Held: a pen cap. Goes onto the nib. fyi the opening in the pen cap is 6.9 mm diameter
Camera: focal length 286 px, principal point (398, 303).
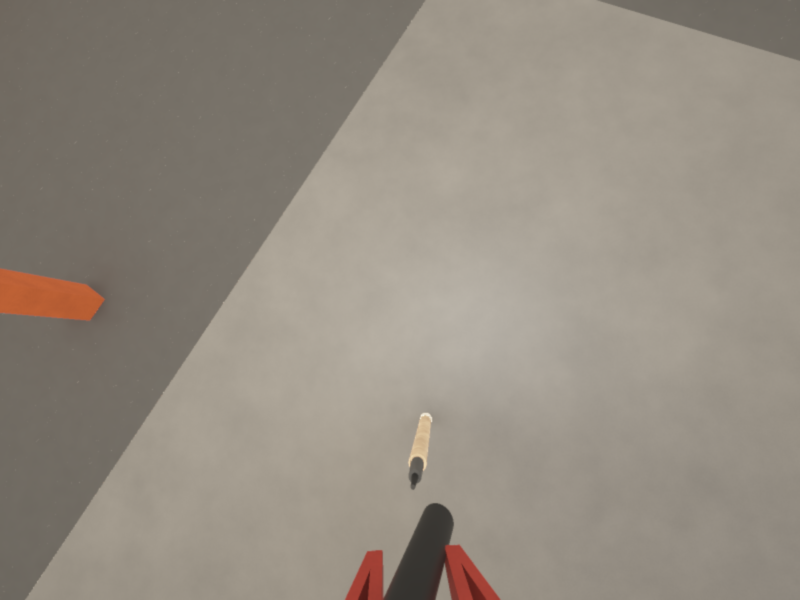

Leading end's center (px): (438, 519)

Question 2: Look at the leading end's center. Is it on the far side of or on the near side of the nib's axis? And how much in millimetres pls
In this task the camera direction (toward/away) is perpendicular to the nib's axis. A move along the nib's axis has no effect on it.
Near side, 5 mm

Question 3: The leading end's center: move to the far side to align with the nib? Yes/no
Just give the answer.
Yes

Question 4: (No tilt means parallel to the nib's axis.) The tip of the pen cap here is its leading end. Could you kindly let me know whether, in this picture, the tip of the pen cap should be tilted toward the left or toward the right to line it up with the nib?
The tip should be tilted toward the left.

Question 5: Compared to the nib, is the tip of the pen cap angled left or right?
Right.
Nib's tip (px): (412, 487)
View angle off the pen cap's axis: 30 degrees
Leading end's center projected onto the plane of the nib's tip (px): (438, 479)

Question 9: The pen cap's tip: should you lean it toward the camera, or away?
away
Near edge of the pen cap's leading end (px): (439, 503)
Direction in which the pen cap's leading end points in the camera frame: [0.33, 0.15, 0.93]
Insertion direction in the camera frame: [0.14, 0.16, 0.98]

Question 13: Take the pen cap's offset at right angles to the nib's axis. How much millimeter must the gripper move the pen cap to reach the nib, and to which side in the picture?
9 mm to the left

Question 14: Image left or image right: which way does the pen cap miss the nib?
Image right
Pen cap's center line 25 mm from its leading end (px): (414, 586)
